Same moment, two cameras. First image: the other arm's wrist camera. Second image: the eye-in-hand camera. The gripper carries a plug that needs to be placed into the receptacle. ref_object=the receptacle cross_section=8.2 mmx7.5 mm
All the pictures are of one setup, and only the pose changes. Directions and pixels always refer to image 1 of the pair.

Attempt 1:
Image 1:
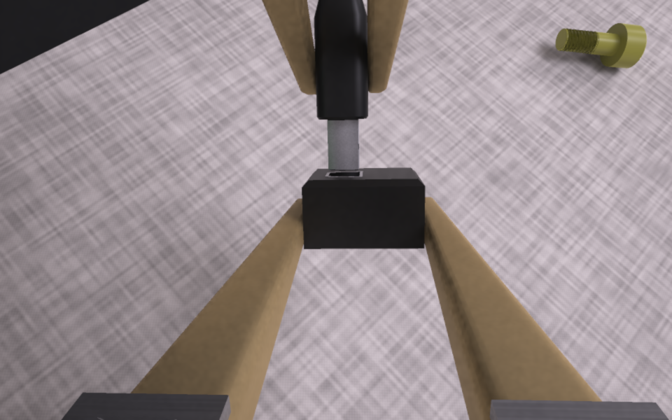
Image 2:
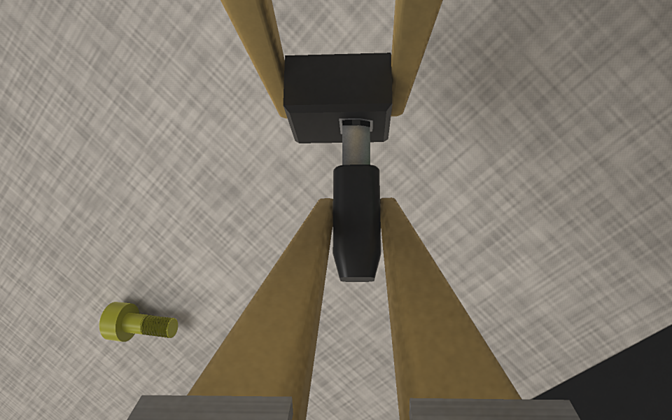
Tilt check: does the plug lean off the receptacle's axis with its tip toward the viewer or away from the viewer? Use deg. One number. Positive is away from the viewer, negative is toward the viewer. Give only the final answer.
0

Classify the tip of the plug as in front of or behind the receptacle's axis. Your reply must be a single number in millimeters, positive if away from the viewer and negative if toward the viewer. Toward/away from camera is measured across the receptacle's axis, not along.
0.0

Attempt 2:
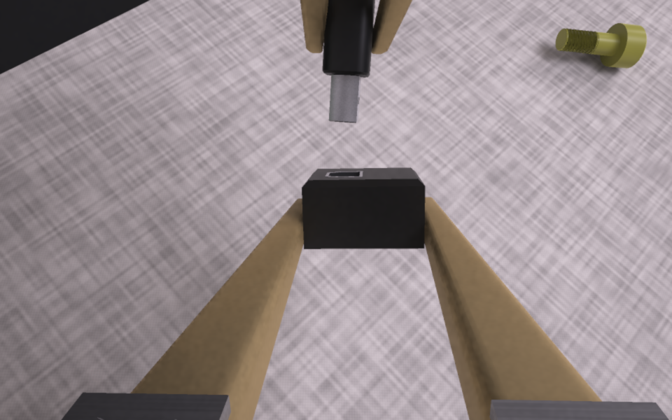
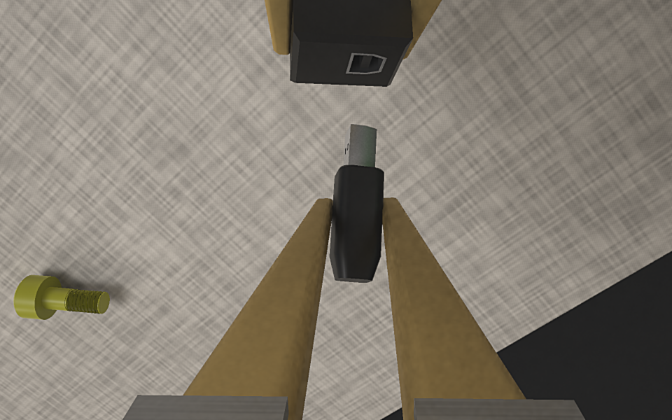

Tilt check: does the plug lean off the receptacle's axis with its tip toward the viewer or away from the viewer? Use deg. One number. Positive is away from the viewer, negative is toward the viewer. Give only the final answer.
0

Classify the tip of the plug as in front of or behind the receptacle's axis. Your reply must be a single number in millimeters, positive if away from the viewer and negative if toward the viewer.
13.2

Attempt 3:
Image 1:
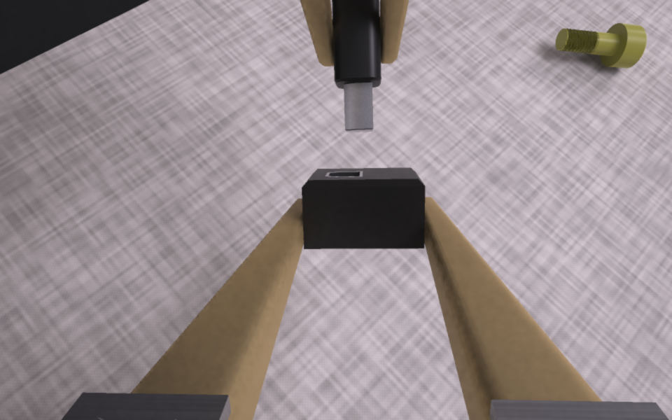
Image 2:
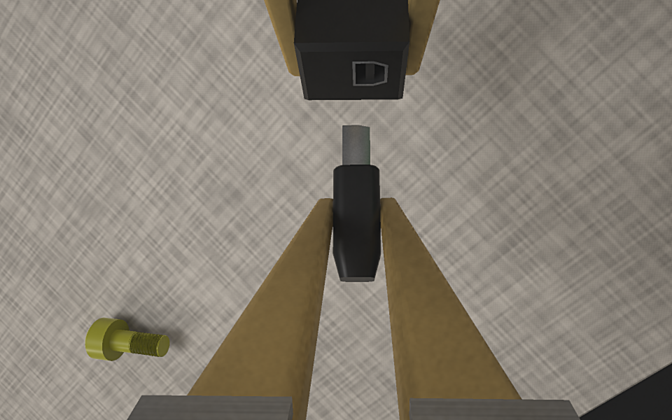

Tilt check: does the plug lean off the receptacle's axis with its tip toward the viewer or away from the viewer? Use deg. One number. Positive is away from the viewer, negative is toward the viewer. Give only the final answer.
-8

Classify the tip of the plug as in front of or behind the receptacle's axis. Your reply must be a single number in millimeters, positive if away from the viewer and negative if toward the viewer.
11.5
